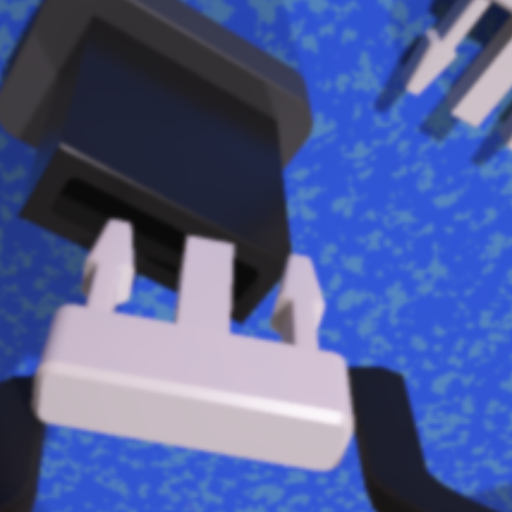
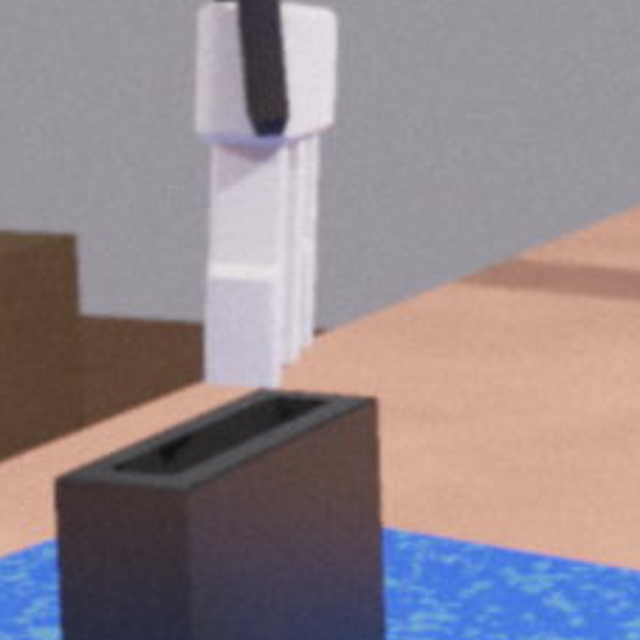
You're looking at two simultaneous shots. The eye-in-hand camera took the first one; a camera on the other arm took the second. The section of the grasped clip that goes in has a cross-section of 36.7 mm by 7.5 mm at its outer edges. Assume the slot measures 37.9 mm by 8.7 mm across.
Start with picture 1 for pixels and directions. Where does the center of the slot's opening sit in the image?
(157, 242)

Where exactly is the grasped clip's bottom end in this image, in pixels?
(206, 258)

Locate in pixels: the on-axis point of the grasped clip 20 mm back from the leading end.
(199, 332)

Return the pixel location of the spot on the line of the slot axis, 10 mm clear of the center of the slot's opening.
(155, 277)

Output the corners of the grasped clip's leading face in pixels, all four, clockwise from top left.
(108, 219), (311, 257), (299, 295), (102, 258)

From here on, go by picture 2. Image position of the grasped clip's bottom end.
(261, 361)

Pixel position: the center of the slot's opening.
(226, 432)

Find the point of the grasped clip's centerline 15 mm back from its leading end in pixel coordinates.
(265, 226)

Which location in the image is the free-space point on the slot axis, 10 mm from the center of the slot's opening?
(223, 347)

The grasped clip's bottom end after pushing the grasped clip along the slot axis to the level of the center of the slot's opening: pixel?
(264, 448)

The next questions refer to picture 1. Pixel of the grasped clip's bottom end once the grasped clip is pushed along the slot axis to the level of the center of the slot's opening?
(206, 223)

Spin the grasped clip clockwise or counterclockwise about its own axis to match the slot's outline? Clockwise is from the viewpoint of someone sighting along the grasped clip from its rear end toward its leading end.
Clockwise

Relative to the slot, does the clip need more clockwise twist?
Yes.

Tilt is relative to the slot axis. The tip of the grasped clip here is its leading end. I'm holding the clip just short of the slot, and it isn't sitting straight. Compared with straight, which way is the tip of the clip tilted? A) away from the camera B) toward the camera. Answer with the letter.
A

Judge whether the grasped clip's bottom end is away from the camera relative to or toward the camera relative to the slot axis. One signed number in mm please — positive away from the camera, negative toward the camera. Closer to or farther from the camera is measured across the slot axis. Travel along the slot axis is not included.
-4.3

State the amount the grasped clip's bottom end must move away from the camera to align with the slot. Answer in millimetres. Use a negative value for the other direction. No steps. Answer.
4.3

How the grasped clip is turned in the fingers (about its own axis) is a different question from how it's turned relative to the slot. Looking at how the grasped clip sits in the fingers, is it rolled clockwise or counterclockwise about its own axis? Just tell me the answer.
Clockwise

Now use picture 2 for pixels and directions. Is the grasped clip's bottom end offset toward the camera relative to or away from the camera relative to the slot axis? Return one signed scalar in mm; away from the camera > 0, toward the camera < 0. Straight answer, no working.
-8.3

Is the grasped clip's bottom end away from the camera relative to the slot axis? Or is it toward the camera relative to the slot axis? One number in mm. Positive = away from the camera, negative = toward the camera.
-8.3

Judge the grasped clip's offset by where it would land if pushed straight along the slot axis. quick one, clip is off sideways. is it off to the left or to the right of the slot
to the right
